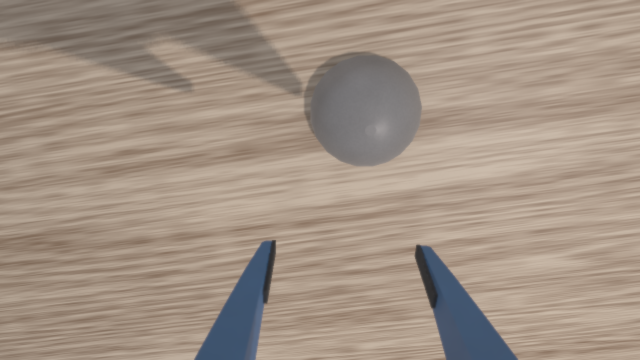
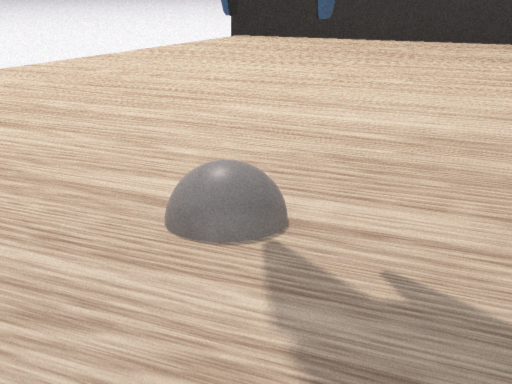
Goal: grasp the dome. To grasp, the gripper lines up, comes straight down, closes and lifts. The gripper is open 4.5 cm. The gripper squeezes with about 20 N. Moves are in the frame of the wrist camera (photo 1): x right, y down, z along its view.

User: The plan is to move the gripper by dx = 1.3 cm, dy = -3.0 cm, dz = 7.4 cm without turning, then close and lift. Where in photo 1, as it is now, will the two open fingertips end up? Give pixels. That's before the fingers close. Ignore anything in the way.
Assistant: (317, 162) and (407, 165)

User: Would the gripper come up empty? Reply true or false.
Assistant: true

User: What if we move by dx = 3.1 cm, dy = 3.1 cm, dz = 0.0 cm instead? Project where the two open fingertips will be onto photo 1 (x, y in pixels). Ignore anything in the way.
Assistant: (372, 340) and (511, 344)

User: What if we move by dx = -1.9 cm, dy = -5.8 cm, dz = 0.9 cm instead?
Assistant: (223, 74) and (353, 78)
